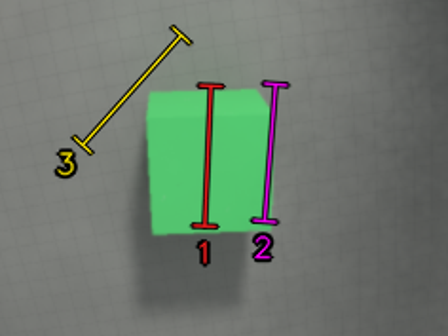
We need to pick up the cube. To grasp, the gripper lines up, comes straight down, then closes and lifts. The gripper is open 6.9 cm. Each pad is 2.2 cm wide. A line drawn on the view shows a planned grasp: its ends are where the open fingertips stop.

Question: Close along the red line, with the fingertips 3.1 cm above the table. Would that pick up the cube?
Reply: Yes.
